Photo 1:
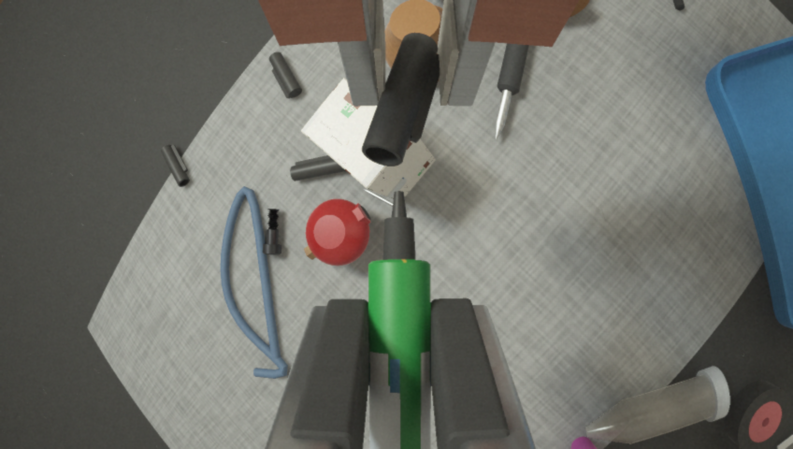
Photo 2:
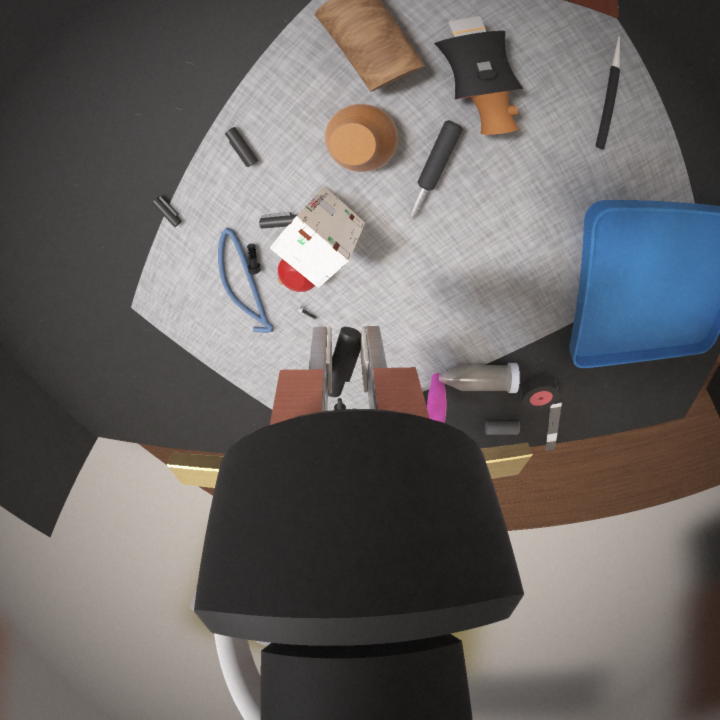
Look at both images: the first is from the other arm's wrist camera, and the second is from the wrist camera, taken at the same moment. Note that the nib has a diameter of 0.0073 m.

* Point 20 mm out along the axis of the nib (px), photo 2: (338, 371)
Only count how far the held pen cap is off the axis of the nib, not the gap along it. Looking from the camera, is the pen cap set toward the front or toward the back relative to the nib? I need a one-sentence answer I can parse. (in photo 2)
It is set toward the front.
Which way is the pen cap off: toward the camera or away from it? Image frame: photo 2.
Toward the camera, 1.7 mm.
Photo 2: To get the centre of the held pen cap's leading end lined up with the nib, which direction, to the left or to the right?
Right
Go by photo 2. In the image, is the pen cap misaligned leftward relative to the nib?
Yes
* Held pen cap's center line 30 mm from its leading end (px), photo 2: (347, 342)
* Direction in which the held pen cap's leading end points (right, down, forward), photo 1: [-0.28, 0.92, -0.29]
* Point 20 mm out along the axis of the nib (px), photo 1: (398, 112)
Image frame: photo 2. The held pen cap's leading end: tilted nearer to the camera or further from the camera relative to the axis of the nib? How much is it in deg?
Nearer, 8°
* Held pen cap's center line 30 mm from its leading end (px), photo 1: (414, 59)
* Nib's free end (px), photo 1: (398, 192)
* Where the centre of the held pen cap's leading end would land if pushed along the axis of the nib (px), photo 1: (381, 190)
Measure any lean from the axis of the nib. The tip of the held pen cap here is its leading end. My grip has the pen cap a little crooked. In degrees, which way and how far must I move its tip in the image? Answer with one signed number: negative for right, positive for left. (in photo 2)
-16°
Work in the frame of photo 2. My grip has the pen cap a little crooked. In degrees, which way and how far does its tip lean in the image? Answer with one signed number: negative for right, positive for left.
16°
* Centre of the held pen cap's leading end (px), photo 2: (331, 391)
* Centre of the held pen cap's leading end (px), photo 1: (381, 156)
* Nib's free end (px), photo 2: (339, 399)
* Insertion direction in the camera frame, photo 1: [0.00, 0.99, -0.16]
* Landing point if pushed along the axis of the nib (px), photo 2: (332, 401)
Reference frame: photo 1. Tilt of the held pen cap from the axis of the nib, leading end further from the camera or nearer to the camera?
Nearer
